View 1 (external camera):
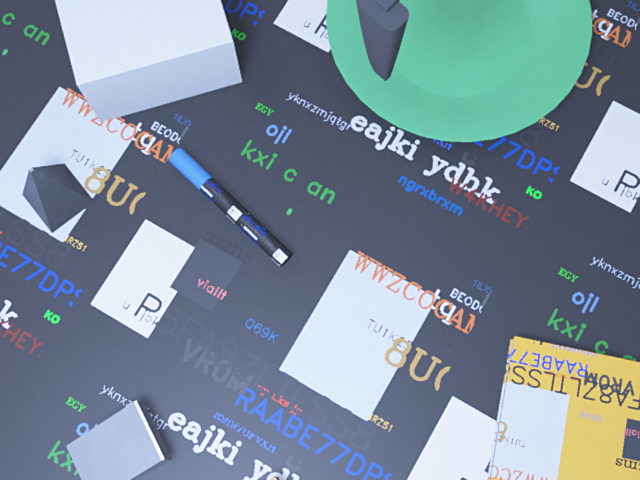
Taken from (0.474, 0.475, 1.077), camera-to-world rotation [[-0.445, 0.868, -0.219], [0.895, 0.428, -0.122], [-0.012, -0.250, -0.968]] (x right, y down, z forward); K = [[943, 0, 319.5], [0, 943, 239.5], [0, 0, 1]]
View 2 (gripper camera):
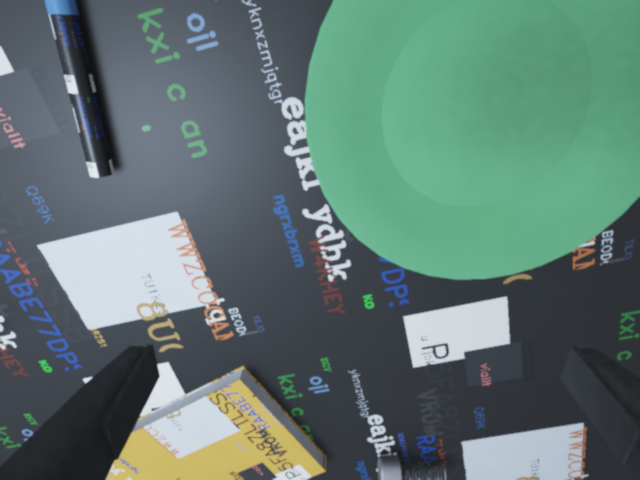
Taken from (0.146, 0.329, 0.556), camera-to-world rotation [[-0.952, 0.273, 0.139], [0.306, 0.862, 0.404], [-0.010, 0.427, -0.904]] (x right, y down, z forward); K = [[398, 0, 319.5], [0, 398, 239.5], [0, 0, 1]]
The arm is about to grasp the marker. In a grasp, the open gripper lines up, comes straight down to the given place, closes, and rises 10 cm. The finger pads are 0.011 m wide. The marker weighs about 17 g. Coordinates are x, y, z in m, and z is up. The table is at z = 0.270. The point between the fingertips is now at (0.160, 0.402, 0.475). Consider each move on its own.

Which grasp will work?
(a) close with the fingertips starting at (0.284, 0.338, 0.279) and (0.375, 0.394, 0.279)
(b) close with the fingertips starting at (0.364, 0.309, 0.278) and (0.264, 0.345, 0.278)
(b)

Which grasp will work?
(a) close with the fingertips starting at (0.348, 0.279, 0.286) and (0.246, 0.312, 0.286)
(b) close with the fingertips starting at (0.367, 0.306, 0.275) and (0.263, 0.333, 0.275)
(b)
